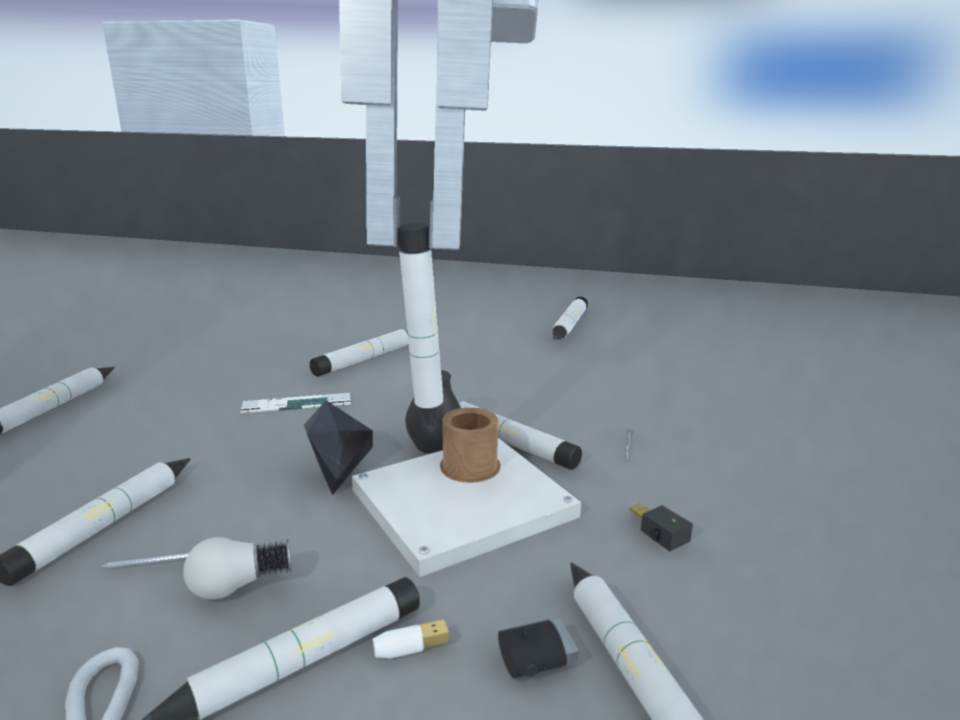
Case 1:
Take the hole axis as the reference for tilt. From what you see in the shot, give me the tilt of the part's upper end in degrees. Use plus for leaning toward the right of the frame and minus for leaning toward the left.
-3°
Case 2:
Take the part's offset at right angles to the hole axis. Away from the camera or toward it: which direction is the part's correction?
Away from the camera.
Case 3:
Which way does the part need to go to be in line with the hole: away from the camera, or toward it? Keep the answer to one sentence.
It needs to go away from the camera.
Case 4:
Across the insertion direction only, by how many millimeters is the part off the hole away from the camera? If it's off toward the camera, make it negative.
-17.3 mm
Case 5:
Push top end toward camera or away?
away
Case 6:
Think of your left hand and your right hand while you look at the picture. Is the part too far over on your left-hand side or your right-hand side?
It's too far over on the left-hand side.
